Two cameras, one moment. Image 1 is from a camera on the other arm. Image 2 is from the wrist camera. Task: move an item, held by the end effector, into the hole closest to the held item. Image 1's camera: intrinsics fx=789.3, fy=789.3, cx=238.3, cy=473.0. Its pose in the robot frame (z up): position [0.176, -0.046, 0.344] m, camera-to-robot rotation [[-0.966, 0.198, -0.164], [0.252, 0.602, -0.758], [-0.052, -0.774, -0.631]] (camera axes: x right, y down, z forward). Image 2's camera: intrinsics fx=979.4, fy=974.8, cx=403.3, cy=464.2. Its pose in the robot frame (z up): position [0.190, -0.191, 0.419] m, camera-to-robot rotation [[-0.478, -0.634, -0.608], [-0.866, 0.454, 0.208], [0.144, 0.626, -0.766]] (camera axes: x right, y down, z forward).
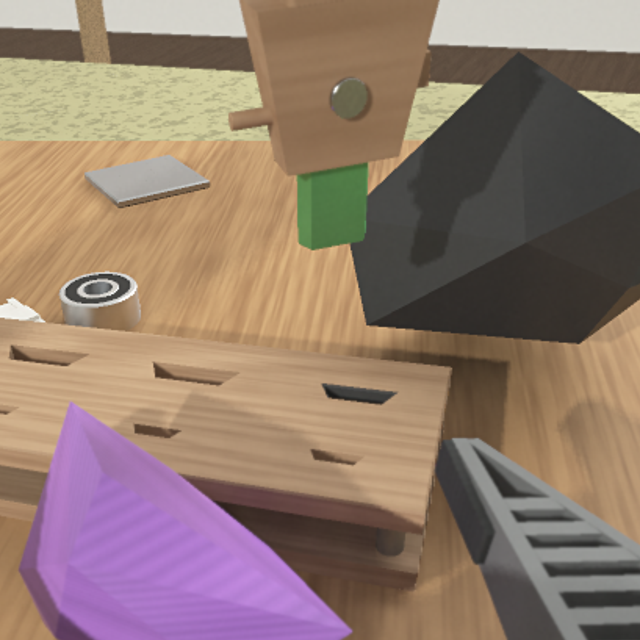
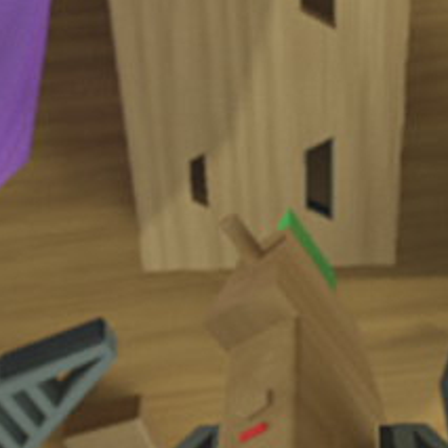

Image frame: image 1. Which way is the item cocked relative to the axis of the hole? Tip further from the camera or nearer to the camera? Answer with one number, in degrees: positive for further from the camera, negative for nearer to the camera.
4

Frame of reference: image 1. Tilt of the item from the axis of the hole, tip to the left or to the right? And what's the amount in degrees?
0 deg

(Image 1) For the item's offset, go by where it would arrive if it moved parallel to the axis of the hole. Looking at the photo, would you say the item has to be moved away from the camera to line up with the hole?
Yes

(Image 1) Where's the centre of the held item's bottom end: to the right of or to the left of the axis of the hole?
Left

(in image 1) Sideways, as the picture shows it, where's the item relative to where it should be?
Too far left

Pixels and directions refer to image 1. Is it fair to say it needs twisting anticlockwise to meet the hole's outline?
No

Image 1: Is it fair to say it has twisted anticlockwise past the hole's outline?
Yes
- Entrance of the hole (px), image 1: (356, 394)
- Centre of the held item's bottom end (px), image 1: (334, 242)
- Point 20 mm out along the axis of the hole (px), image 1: (361, 300)
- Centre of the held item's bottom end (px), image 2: (304, 243)
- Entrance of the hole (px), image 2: (319, 180)
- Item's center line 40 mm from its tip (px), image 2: (303, 406)
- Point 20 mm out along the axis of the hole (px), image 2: (329, 231)
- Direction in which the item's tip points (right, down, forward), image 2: [-0.08, -0.63, 0.77]
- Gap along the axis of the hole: 33 mm
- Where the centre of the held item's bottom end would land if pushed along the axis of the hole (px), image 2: (291, 156)
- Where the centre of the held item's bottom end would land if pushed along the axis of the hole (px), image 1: (330, 405)

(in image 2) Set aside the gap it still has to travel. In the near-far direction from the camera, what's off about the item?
It's too near the camera.

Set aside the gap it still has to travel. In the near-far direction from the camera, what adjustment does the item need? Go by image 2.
Move it farther from the camera.

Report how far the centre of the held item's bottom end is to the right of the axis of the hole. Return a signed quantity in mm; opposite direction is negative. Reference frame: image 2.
-4

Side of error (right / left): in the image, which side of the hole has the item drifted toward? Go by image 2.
Left
